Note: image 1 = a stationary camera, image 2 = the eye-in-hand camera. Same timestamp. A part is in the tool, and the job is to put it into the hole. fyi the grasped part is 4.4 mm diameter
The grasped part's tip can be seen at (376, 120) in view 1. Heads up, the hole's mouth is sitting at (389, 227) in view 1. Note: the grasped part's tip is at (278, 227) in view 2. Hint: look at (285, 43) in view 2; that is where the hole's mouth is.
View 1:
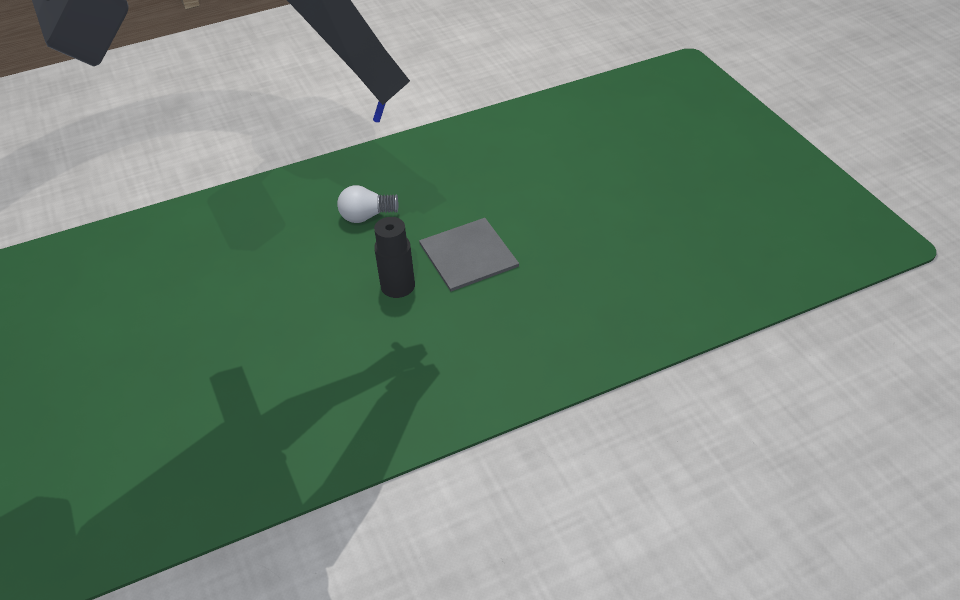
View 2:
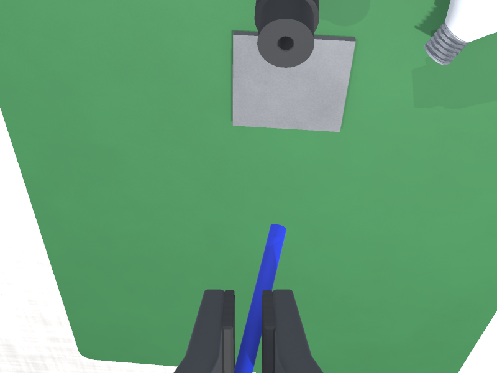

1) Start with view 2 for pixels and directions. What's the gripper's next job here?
Tilt the part's rear end 11 degrees right and 18 degrees toward the camera, pivoting on its tip. Move the part 1.2 mm toward the camera. Then slide it straight in.
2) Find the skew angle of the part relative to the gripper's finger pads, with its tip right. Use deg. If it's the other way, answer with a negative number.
14
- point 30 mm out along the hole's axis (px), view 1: (384, 191)
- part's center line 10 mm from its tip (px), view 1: (380, 106)
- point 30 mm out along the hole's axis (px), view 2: (283, 95)
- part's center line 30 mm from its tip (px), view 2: (251, 339)
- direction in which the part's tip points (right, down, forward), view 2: [0.24, -0.88, 0.42]
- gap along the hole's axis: 84.5 mm
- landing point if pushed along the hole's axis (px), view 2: (285, 46)
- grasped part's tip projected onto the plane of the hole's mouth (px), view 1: (391, 226)
